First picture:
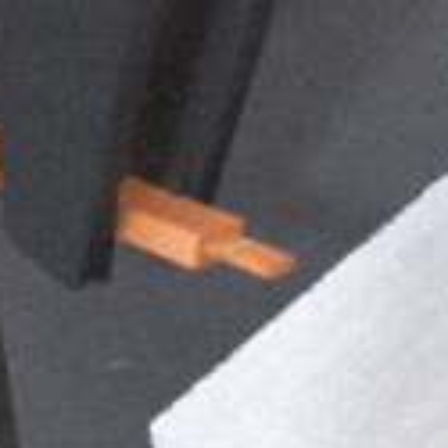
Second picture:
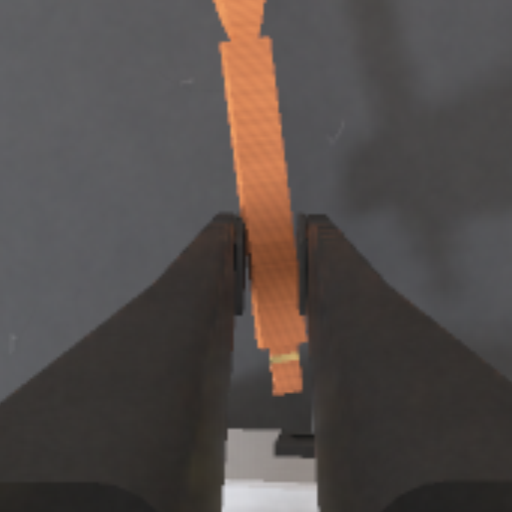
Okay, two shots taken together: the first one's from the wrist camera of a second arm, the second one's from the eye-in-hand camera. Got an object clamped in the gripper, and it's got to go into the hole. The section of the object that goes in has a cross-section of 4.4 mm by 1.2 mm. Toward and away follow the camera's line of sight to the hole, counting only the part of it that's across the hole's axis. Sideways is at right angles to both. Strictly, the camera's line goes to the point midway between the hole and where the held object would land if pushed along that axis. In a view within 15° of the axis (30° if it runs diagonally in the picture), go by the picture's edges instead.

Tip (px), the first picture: (281, 268)
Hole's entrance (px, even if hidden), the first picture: (362, 315)
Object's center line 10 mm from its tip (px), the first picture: (196, 234)
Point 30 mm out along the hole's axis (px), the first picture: (128, 170)
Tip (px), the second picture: (288, 392)
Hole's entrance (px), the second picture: (305, 436)
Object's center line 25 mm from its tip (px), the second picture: (267, 226)
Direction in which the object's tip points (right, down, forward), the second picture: [0.12, 0.99, 0.08]
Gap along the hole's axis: 7.9 mm
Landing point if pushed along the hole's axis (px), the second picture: (289, 442)
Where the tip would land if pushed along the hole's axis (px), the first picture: (346, 309)

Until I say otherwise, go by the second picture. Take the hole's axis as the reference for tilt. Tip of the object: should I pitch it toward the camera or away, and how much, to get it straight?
Away, 7.6°

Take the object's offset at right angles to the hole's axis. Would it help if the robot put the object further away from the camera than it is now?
Yes

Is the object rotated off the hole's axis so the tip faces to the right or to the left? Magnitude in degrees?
5.0° right

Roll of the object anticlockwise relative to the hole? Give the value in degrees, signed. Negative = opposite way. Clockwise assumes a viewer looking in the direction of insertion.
26.4

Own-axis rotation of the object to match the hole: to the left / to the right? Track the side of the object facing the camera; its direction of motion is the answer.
Left

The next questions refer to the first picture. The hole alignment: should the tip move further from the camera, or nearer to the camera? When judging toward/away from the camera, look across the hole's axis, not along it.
Further

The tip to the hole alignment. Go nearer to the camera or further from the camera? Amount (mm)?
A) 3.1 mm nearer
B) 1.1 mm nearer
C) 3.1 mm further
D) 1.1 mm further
C
